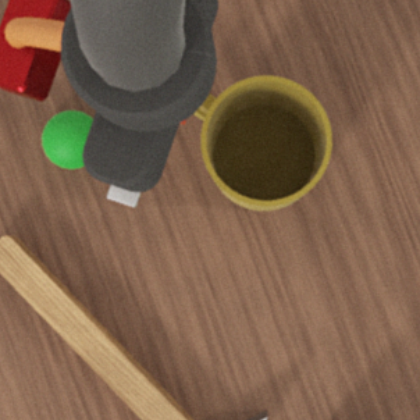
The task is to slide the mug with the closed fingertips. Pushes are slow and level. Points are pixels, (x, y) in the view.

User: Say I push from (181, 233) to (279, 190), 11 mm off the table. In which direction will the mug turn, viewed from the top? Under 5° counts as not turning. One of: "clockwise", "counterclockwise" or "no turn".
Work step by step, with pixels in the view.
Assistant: In the view, it goes mostly right.
The center of mass is at (258, 145). Projected to the push's height, it's at (257, 149).
The push's line passes below the center of mass.
Pushing right, below the center of mass, turns it counterclockwise.
Answer: counterclockwise
